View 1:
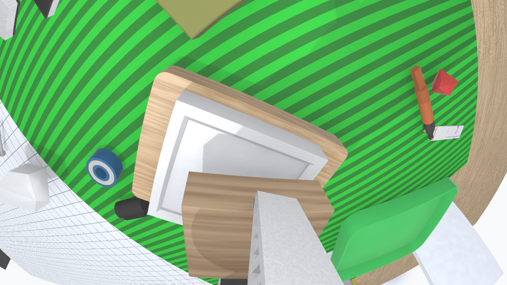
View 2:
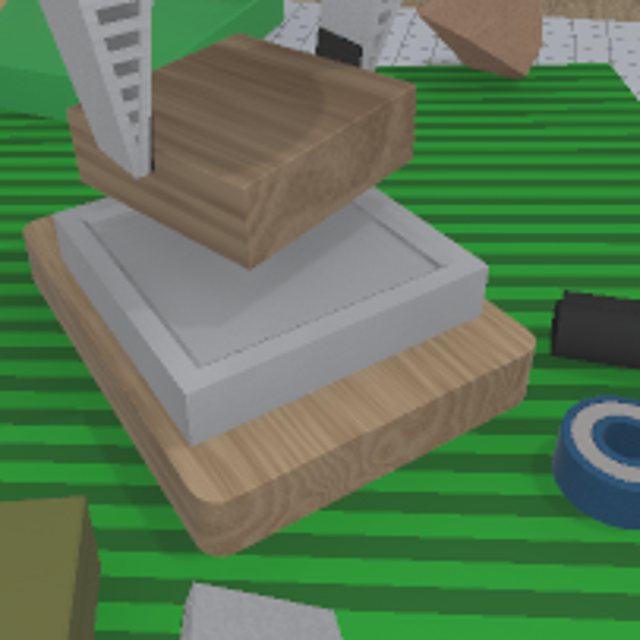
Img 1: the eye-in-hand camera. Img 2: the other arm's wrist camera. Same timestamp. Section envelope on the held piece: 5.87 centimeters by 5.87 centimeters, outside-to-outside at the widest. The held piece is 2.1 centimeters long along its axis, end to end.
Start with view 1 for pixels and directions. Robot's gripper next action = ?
Roll the held piece 16° clockwise, as seen from its back end. Shift the held piece 9 mm to the left and 9 mm nearer to the camera. Then slide it straight in.
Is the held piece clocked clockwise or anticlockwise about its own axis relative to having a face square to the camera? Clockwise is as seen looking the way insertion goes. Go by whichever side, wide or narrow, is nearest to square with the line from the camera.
clockwise
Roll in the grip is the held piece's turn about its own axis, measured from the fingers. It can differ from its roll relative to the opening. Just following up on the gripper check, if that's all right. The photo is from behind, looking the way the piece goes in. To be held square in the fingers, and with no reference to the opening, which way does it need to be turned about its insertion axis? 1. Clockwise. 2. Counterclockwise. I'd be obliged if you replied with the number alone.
1
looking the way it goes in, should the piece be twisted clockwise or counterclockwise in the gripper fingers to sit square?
clockwise
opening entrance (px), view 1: (227, 193)
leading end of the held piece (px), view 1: (247, 220)
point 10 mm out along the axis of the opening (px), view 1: (228, 207)
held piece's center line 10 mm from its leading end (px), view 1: (248, 235)
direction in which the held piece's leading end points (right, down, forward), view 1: [-0.11, -0.49, 0.87]
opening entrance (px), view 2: (256, 238)
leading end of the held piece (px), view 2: (246, 171)
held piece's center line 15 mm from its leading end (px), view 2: (242, 117)
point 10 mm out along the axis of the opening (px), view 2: (255, 203)
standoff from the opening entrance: 11 mm
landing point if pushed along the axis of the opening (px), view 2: (247, 210)
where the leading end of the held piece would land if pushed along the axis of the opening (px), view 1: (245, 204)
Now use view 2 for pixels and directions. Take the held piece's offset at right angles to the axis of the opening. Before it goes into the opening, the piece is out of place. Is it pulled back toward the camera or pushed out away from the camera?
Pushed out
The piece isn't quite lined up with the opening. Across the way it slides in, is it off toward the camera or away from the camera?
away
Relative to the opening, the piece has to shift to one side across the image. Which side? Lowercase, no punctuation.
right
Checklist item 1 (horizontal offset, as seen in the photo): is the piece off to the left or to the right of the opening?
Left
